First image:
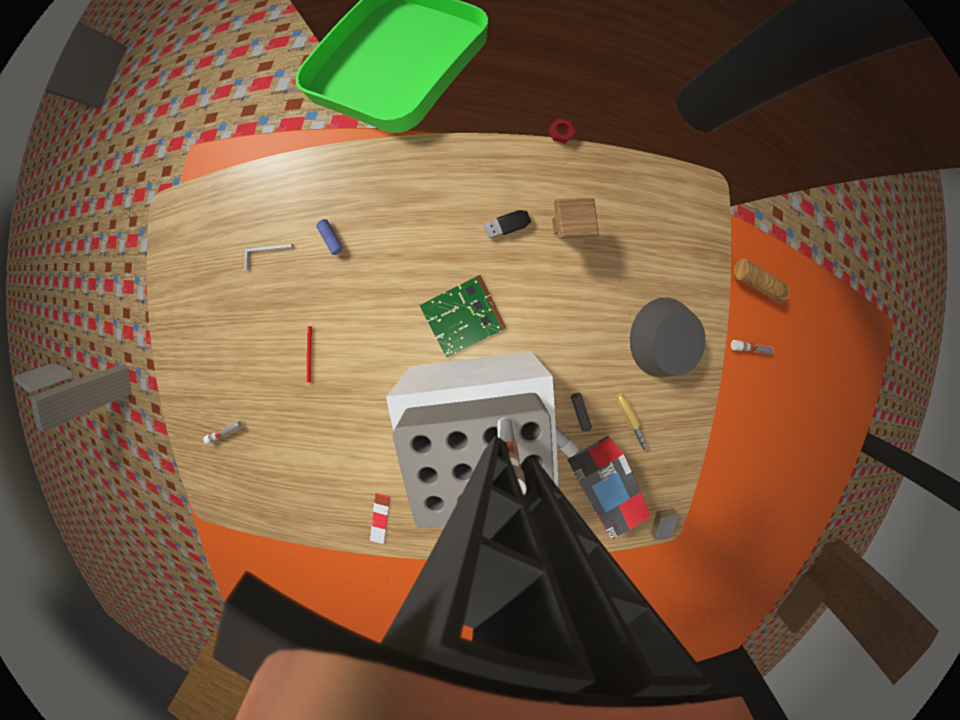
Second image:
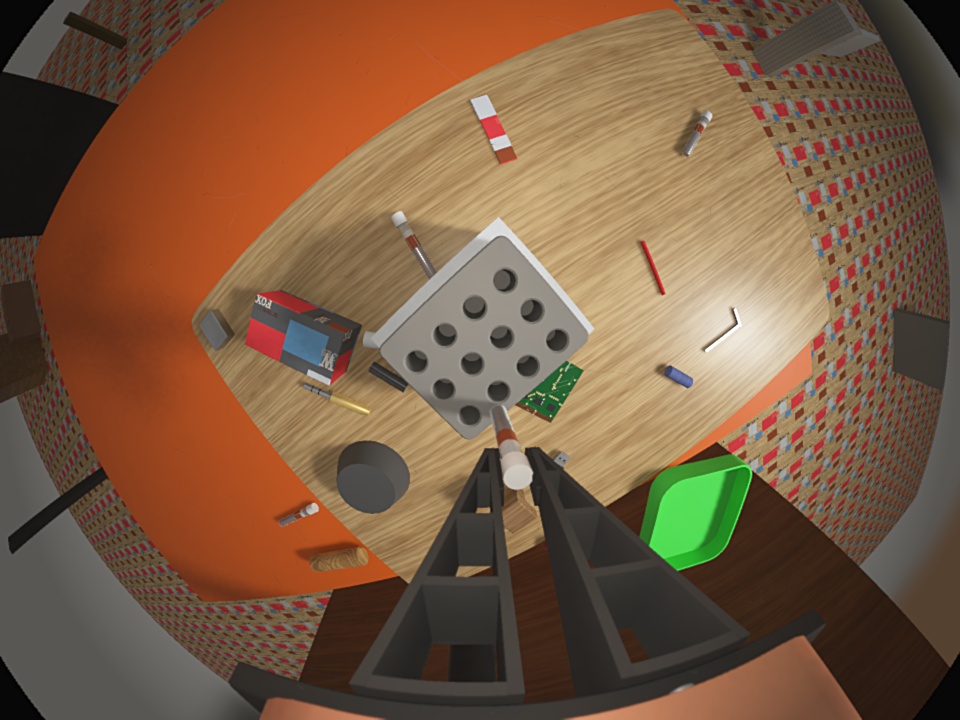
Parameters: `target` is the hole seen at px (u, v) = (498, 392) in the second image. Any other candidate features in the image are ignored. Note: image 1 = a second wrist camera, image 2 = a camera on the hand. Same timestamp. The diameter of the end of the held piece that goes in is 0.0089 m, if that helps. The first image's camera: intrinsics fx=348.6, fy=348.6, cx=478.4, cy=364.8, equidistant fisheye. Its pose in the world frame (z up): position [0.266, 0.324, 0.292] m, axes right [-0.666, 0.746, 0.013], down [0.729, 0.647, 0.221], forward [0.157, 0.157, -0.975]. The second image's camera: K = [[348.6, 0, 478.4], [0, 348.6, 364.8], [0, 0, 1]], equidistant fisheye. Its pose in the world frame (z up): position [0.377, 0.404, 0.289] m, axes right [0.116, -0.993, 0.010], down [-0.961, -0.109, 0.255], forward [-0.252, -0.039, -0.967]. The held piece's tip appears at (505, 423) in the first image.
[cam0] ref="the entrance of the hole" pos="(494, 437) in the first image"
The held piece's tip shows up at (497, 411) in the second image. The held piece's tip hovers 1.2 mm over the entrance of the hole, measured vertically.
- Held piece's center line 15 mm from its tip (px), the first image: (506, 434)
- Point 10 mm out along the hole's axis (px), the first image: (495, 444)
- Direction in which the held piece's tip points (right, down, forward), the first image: [0.04, -0.21, 0.98]
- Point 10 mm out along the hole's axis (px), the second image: (499, 398)
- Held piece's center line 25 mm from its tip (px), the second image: (503, 430)
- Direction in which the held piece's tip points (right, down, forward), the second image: [-0.06, -0.23, 0.97]
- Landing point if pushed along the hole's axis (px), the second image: (497, 410)
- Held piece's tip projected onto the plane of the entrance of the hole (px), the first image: (505, 422)
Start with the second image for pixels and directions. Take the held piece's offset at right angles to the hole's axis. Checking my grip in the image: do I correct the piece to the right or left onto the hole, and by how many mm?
Right, 1.9 mm
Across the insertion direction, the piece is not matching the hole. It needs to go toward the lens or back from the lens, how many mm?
Toward the lens, 10.1 mm.
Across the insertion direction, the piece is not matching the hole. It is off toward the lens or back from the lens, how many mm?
Back from the lens, 10.1 mm.
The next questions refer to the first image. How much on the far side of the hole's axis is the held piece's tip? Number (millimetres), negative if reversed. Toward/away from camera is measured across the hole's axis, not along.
-7.1
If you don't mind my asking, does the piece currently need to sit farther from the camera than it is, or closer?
farther
